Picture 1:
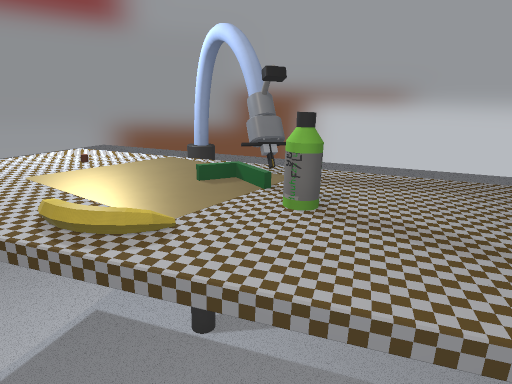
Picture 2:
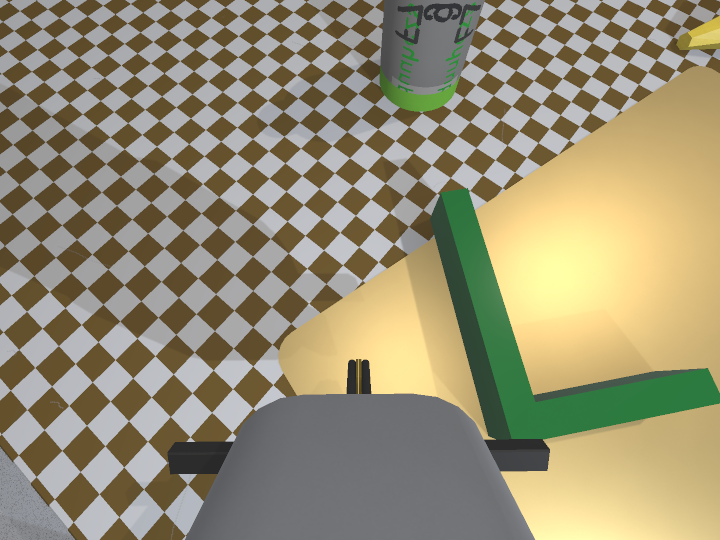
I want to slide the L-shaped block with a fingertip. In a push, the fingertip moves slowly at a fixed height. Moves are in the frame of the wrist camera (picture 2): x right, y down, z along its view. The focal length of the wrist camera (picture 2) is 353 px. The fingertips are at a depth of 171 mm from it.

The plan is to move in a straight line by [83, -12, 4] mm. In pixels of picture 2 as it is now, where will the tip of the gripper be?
[527, 347]

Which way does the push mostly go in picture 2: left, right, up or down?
right

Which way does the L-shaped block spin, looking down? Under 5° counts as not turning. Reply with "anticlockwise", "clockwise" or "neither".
neither

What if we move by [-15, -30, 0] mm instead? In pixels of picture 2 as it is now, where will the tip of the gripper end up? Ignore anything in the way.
[328, 312]
